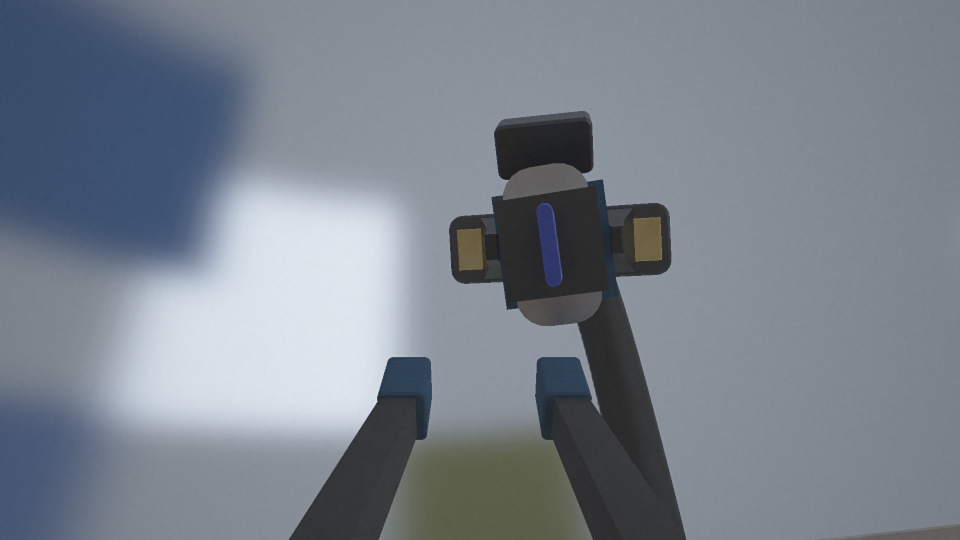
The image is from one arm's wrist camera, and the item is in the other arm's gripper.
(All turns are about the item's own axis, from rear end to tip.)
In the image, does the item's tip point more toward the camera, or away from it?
Toward
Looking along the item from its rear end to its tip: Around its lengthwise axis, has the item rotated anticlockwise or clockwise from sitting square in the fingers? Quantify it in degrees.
Clockwise, 5°
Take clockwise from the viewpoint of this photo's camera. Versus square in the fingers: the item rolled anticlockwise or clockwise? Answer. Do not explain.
Anticlockwise
